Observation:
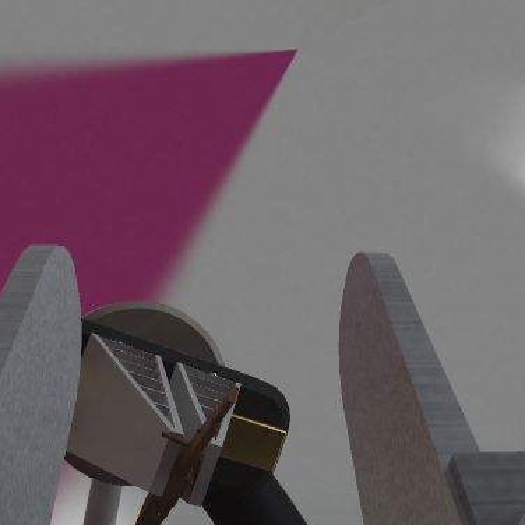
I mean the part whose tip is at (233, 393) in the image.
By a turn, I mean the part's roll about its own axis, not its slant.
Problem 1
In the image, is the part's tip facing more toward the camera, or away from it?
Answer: toward
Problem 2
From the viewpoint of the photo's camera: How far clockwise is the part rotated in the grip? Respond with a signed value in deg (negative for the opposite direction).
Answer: +8.8
